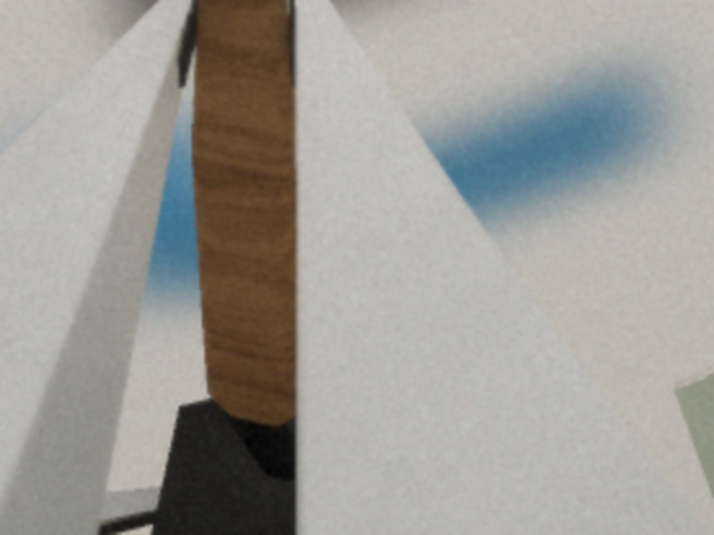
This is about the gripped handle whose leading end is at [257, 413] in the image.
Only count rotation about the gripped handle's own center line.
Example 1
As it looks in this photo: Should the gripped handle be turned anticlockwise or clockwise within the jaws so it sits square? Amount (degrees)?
anticlockwise, 20 degrees
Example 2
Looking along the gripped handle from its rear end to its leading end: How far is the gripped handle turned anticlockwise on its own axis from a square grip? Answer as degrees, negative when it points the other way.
-20
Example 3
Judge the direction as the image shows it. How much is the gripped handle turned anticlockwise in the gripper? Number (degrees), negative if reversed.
-20
